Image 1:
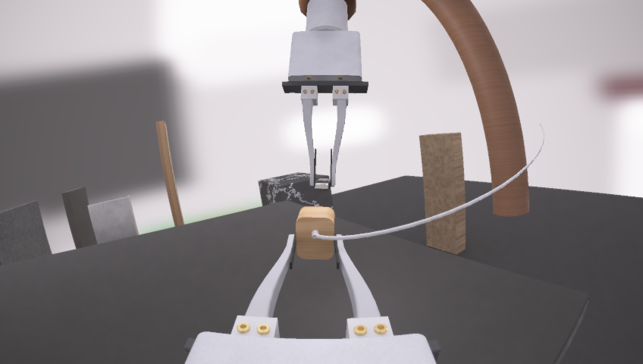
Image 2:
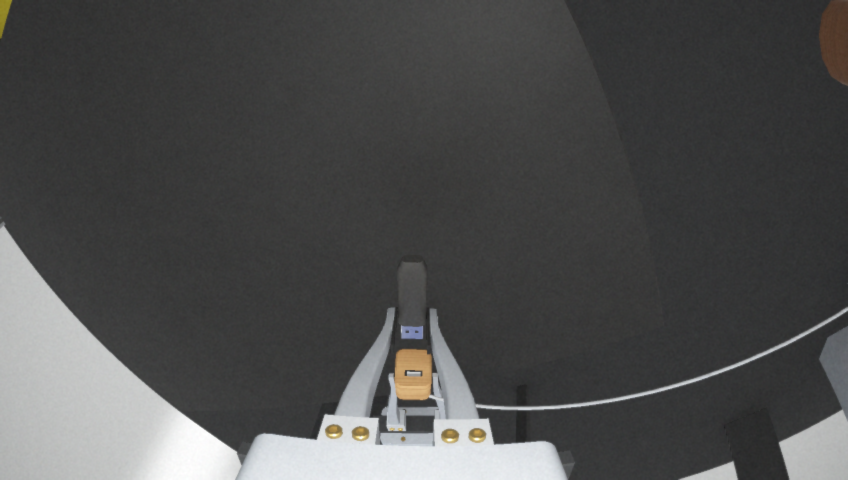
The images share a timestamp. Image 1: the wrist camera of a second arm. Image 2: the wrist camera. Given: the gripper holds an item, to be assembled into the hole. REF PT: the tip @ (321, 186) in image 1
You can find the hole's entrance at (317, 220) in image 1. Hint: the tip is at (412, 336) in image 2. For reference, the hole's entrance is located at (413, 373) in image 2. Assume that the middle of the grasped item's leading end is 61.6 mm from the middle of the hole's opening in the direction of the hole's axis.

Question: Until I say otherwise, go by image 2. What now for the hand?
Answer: Swing the item's back end 12 degrees to the near side, pivoting on its tip. Shift the item 0.8 mm right and 7.8 mm to the far side. Then push it straight in.
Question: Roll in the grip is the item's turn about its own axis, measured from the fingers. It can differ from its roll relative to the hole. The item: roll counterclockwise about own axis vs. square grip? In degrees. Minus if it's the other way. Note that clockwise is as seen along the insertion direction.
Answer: 0
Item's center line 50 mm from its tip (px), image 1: (324, 182)
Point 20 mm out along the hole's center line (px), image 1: (319, 210)
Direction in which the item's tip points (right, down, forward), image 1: [-0.05, 0.07, -1.00]
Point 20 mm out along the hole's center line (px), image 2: (413, 359)
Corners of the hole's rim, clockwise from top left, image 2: (404, 370), (422, 370), (422, 376), (404, 376)
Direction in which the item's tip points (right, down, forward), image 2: [-0.02, 0.86, 0.52]
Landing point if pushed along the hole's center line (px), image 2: (412, 383)
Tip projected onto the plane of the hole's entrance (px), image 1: (316, 210)
